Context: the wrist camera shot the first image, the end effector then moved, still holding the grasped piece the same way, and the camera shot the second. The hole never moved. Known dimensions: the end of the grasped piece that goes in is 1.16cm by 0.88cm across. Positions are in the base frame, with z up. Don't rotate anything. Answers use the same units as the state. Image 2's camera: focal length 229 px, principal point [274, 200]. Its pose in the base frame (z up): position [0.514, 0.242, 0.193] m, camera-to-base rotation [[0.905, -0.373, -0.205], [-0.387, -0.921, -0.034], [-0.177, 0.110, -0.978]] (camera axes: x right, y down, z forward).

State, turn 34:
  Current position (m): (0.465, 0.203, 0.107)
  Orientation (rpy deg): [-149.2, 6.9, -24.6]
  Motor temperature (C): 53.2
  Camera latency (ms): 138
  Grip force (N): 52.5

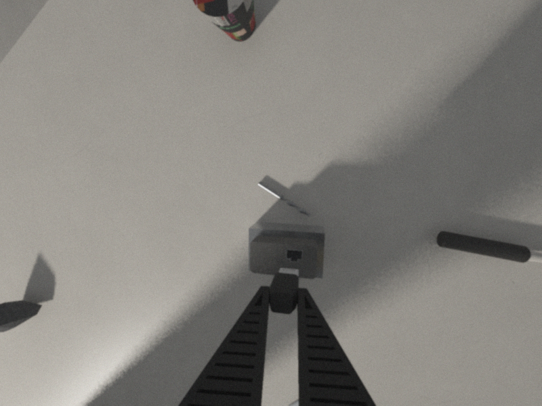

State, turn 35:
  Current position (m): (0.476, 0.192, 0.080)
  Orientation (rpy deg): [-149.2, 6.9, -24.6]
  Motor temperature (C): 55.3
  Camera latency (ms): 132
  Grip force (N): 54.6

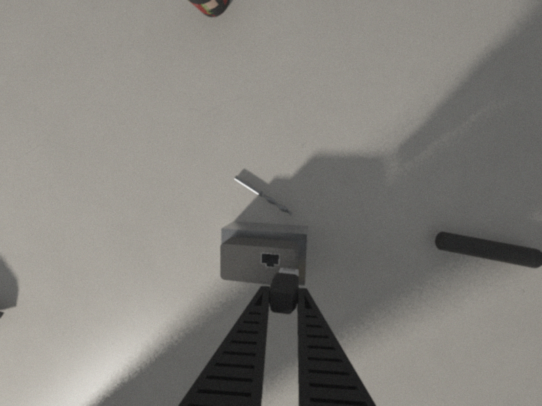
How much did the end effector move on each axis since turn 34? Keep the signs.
(0.011, -0.011, -0.027)
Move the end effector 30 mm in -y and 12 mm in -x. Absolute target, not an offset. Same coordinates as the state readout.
(0.464, 0.162, 0.080)
